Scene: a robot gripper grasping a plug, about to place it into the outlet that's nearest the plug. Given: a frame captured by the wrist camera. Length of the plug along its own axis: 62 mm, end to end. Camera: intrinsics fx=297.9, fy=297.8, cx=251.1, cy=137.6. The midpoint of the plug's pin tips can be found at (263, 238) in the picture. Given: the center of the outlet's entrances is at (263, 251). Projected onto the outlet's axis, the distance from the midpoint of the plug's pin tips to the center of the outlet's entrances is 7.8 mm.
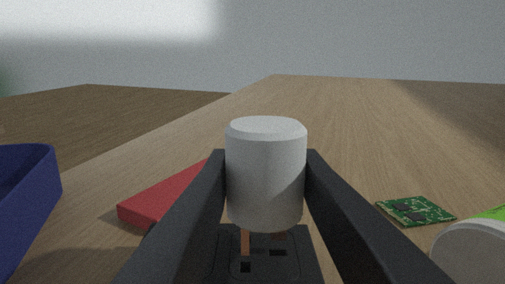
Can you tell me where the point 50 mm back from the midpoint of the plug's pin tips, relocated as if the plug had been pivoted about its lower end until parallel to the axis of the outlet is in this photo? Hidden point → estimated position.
(266, 149)
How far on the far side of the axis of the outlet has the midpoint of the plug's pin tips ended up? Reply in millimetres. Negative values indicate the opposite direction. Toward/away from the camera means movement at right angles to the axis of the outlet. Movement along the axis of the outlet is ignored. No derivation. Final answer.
0.5
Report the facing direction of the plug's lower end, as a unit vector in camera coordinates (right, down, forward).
[0.00, 0.96, 0.28]
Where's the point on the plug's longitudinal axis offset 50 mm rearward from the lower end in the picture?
(265, 148)
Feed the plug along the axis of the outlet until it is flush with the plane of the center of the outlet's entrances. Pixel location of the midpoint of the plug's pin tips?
(263, 251)
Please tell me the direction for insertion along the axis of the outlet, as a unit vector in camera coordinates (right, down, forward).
[-0.02, 0.95, 0.31]
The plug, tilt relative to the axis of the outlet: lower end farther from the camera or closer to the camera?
Closer
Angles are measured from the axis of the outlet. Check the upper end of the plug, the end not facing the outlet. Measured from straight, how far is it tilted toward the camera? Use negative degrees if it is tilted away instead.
-2°
